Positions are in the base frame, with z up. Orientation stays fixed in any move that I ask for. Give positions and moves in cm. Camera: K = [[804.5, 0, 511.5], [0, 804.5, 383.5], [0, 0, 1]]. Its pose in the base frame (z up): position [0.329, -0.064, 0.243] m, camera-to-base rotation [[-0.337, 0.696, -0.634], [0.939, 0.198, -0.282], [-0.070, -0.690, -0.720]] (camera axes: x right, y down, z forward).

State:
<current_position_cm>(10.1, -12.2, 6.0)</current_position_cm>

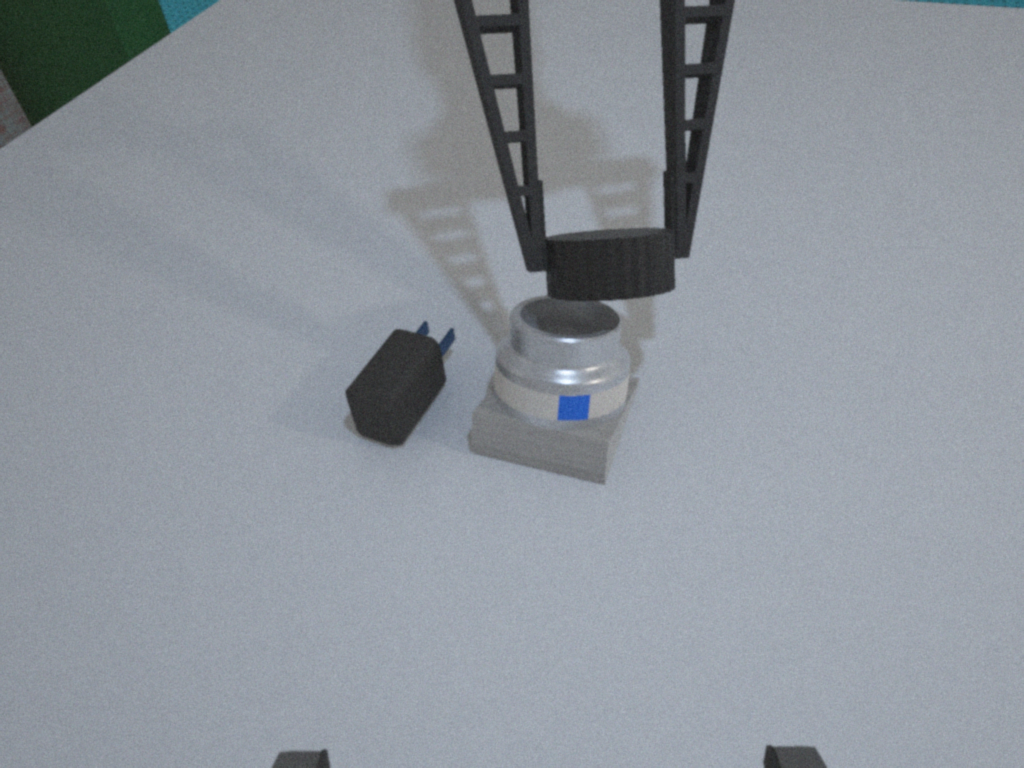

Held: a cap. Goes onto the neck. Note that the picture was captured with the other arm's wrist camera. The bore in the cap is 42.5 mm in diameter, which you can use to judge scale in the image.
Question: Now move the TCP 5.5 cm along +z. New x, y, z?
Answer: (10.1, -12.2, 11.5)
